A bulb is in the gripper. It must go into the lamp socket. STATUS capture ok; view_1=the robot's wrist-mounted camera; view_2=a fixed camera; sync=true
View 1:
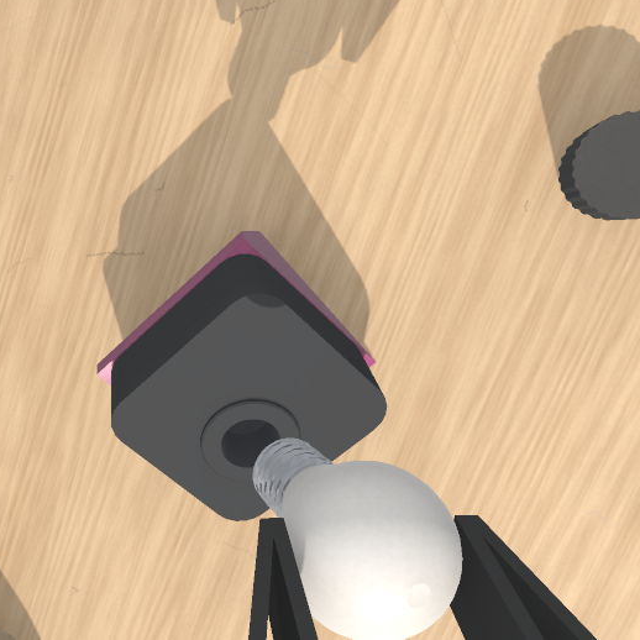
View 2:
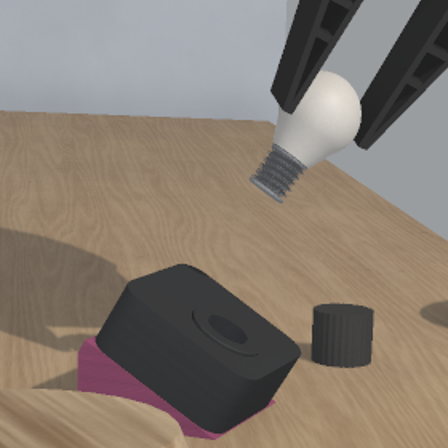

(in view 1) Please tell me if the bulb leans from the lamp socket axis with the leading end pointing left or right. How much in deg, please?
Left, 16.6°
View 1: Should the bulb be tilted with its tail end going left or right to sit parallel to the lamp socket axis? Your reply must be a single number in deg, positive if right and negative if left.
-16.6
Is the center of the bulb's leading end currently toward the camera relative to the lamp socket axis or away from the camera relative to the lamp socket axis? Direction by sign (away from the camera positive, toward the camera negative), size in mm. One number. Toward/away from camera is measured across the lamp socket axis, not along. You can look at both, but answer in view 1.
-20.0
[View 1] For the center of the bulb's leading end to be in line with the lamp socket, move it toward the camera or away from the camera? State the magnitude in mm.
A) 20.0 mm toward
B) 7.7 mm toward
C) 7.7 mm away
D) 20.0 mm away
D
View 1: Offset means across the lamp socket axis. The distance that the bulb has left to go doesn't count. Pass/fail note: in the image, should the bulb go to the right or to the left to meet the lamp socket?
To the left
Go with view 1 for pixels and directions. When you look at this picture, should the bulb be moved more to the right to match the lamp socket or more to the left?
left
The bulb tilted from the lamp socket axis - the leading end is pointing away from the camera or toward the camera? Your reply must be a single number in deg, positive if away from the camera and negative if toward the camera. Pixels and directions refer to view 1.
11.6
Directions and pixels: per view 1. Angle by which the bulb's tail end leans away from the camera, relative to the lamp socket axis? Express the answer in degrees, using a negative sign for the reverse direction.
-11.6
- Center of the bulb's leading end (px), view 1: [284, 470]
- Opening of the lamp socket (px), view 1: [251, 443]
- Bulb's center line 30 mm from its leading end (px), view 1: [384, 564]
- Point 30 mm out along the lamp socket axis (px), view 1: [276, 547]
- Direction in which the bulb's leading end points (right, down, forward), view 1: [-0.23, -0.20, 0.95]
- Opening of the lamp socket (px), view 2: [227, 329]
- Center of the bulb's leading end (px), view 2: [265, 191]
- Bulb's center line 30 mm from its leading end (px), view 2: [328, 101]
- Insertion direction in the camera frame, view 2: [-0.53, 0.74, 0.42]
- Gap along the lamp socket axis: 33.7 mm
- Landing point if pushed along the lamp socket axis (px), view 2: [205, 289]
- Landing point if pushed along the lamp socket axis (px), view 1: [252, 362]
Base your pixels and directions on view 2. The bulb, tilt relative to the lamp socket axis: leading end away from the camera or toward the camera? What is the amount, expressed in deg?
Toward, 19.9°
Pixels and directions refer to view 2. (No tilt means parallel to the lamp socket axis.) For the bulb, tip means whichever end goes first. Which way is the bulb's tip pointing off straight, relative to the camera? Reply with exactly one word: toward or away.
toward
